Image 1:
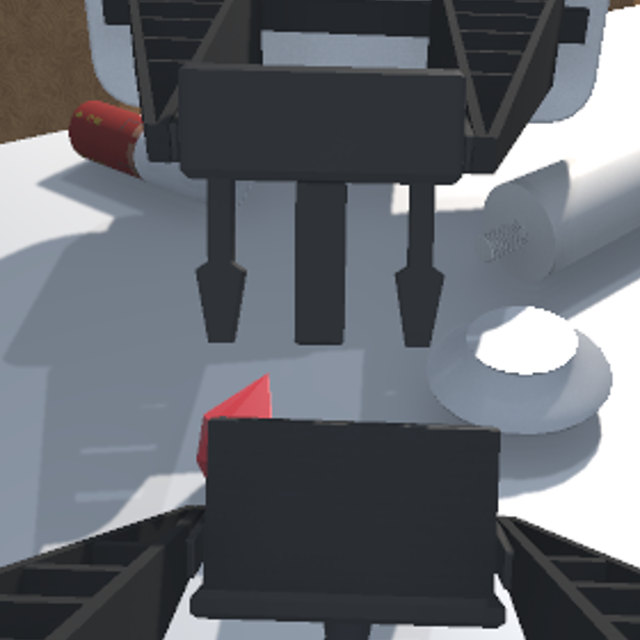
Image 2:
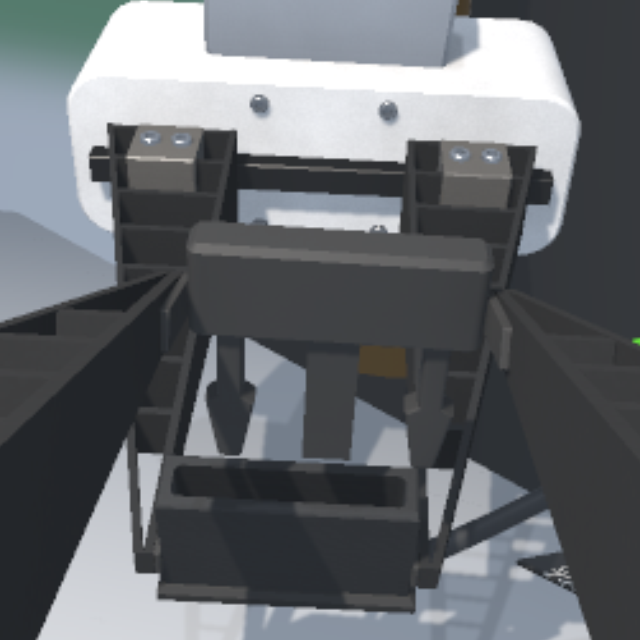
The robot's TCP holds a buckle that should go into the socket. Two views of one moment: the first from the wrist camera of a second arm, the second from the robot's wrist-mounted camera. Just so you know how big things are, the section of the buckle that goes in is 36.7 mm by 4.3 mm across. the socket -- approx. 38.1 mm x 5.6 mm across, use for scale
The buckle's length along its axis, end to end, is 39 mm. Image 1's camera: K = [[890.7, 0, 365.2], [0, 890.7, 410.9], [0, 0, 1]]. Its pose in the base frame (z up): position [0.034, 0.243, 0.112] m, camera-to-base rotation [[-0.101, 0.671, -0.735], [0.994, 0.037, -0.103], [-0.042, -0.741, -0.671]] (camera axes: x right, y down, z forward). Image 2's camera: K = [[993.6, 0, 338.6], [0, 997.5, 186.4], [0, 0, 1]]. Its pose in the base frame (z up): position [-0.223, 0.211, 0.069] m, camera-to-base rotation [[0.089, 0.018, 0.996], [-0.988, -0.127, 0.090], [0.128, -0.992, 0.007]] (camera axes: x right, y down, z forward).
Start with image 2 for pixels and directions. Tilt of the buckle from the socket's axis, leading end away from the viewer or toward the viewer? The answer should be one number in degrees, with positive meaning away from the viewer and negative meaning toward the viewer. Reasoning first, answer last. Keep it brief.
Leading end at [326, 450]
30 mm back along its center line: [337, 295]
If it were straight, that would be at [332, 320]
The difference has a component of 27.2 px away from the viewer
At about 5.54 px/mm, that's 27.2 / 5.54 = 4.9 mm
Its back end leans asin(4.9 / 30) = 9° that way, so its leading end points toward the viewer
So: -9
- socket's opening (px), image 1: [354, 421]
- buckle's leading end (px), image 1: [319, 343]
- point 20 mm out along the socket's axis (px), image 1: [359, 288]
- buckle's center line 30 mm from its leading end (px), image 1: [322, 136]
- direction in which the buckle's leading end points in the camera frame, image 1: [-0.02, 0.98, 0.18]
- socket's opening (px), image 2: [289, 486]
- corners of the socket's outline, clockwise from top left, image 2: [174, 464], [406, 477], [406, 508], [169, 495]
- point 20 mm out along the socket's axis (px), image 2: [289, 411]
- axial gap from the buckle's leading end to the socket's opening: 11.5 mm
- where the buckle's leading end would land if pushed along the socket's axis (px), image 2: [324, 492]
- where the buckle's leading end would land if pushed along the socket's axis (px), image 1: [316, 420]
